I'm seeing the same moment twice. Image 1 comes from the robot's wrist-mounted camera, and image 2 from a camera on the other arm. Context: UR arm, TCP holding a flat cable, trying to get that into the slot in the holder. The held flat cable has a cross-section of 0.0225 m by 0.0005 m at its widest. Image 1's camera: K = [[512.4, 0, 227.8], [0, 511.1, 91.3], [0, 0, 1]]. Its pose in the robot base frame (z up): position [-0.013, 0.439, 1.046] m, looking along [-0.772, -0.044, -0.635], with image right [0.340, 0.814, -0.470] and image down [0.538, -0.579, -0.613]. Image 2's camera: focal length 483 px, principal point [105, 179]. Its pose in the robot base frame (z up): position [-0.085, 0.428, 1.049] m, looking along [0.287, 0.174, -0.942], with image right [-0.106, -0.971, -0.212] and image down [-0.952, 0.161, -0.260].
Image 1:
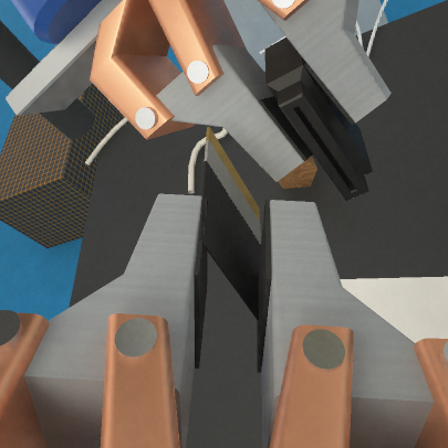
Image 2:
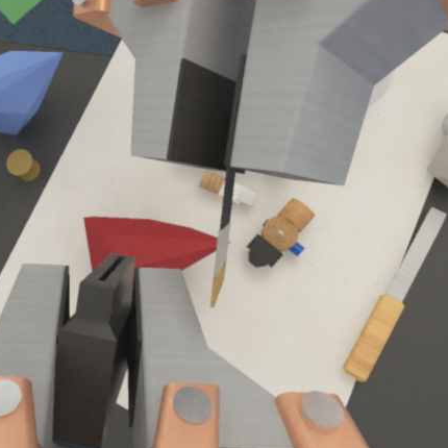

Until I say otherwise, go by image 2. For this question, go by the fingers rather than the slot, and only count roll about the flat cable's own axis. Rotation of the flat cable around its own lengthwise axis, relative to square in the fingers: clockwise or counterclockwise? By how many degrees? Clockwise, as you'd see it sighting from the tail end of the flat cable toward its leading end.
Counterclockwise, 27 degrees

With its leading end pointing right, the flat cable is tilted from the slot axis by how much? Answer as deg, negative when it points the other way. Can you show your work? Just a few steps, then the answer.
Leading end at [218, 291]
10 mm back along its center line: [225, 224]
If it were straight, that would be at [228, 225]
The difference has a component of 2.4 px left
At about 6.85 px/mm, that's 2.4 / 6.85 = 0.4 mm
Its tail end leans asin(0.4 / 10) = 2° that way, so its leading end points right
So: 2

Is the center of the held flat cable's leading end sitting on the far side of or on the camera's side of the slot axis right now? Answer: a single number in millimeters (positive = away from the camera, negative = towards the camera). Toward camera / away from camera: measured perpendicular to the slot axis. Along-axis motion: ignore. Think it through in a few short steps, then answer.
Image 2: leading end at [218, 291], slot at [112, 266]
Image 1: leading end at [234, 169], slot at [326, 151]
Let g be the gap along the axis, d the offset away from image 2's camera, and s the offset to the right in image 2
s ≈ 16.9 mm
In image 2 it looks -1.2 mm out along the axis: 0.98 g + 0.19 d - 0.02 s = -1.2
In image 1 it looks 0.6 mm out along the axis: 0.63 g + 0.73 d + 0.28 s = 0.6
Solving: g = 0.3 mm, d = -5.9 mm
So: -5.9

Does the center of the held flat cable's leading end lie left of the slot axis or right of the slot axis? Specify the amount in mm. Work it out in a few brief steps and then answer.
Leading end at [218, 291], slot at [112, 266]
Gap along the axis ≈ 0.2 mm
Pushed straight in, it lands at [218, 292]
Its miss has a component of 108.0 px right
Scale that way ≈ 6.38 px/mm
Offset = 108.0 / 6.38 = 16.9 mm
So: Right, 16.9 mm

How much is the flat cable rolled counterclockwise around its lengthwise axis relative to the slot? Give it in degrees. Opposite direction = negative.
-7

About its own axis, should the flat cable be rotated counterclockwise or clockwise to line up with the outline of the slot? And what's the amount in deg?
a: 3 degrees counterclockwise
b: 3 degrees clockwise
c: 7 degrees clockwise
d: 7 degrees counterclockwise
d

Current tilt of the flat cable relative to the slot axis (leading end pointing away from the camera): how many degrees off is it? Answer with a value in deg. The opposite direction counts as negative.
-1
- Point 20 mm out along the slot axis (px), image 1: [341, 231]
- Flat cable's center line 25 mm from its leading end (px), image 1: [234, 275]
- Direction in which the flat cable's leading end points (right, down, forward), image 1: [0.01, -0.51, 0.86]
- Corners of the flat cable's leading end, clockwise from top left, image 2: [221, 279], [224, 279], [214, 307], [210, 306]
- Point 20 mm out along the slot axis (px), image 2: [129, 148]
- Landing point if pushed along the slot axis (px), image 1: [234, 169]

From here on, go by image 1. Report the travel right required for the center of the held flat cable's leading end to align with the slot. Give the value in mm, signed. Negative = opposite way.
17.6

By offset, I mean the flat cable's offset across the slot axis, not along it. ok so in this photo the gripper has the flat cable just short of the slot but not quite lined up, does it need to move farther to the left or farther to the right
farther to the right
